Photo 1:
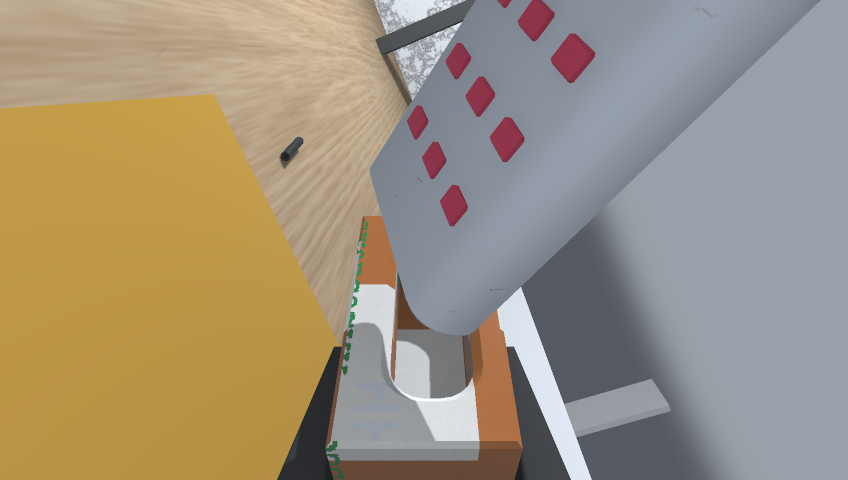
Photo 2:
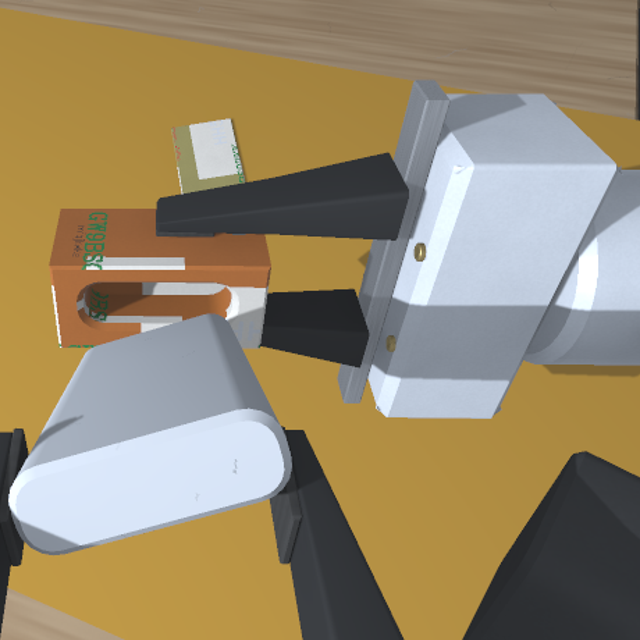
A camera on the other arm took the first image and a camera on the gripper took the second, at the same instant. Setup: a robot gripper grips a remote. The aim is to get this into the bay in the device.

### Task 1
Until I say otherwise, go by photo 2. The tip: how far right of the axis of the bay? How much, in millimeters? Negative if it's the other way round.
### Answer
0.2

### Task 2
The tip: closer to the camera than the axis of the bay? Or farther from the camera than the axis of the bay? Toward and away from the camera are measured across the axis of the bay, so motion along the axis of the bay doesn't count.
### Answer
farther

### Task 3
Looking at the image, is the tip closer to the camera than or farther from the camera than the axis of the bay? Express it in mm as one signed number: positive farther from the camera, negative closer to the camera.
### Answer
3.0

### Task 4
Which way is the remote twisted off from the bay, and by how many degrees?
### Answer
Counterclockwise, 17°

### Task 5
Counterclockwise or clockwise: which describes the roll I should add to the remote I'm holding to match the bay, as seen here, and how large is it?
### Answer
Clockwise, 17°.

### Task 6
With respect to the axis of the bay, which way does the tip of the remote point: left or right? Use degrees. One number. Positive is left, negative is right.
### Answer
-1

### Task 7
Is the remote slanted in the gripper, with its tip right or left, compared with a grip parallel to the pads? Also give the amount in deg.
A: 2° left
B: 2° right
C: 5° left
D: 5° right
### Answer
B

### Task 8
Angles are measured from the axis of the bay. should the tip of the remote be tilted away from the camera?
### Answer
no

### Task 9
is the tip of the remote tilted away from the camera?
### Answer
yes

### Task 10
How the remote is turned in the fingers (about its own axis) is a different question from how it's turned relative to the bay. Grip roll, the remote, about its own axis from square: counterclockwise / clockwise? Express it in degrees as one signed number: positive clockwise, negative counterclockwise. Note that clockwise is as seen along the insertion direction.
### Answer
-16

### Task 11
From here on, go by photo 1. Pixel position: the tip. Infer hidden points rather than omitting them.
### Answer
(415, 242)

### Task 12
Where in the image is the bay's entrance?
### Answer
(430, 301)

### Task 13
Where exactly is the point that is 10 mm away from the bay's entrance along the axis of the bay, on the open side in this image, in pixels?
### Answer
(431, 264)

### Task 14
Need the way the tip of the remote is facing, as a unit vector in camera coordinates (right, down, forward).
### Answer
[-0.53, 0.66, 0.53]

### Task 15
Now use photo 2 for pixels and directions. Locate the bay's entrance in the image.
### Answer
(157, 307)

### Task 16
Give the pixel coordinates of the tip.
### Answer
(158, 354)

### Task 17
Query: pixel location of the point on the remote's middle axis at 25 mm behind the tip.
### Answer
(156, 378)

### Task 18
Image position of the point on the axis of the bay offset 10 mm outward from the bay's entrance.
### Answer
(157, 331)

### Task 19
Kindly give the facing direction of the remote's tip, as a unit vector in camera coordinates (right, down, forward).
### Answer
[0.04, -0.15, 0.99]

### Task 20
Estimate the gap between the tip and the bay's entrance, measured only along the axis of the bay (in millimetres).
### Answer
15.7

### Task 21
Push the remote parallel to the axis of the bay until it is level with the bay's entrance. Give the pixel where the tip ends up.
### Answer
(158, 315)

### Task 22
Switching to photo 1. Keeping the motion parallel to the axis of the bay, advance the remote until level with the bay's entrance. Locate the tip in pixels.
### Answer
(416, 301)
